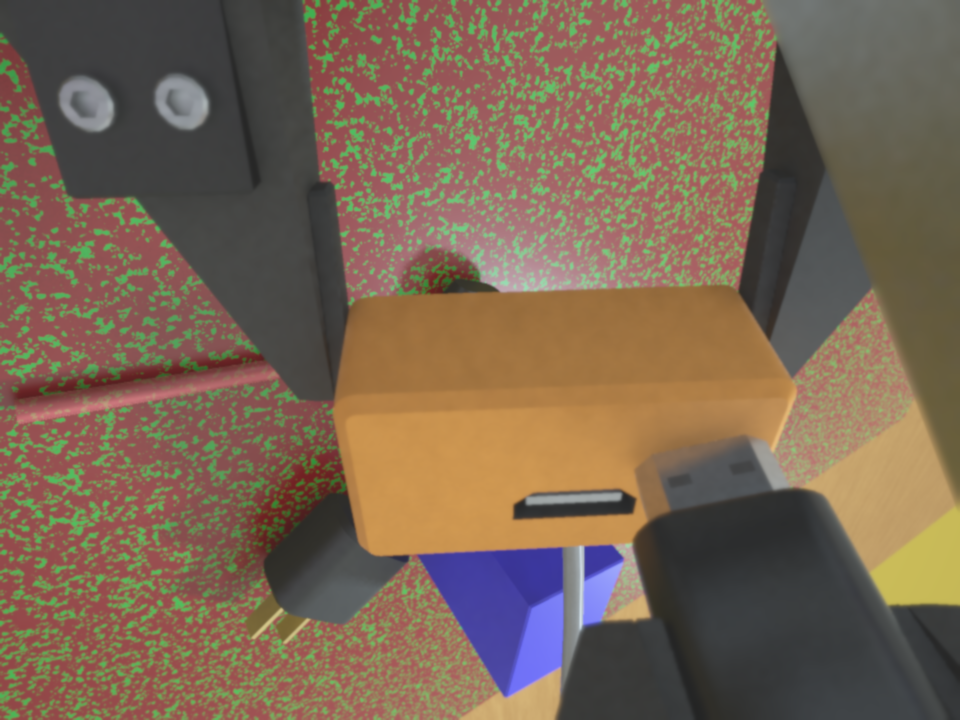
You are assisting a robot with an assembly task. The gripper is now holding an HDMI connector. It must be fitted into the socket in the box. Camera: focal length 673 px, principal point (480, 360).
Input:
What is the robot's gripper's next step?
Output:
Twist the HDMI connector 15° clockwise, as seen from its back end. Shift the HDMI connector 14.5 mm to the left and 4.9 mm further from the camera. Then guide it straight in.

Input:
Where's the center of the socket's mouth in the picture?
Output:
(575, 504)

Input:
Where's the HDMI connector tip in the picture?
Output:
(698, 456)

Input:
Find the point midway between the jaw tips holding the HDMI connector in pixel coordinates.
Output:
(763, 626)

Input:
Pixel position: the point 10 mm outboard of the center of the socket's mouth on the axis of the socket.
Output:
(590, 580)

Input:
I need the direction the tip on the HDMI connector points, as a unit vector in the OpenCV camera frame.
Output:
[-0.05, -0.64, 0.77]

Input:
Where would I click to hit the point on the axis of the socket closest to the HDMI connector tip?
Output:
(577, 515)

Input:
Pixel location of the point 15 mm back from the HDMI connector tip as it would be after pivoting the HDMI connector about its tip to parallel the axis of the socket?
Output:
(749, 582)

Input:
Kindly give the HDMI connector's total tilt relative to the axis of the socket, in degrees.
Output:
0°
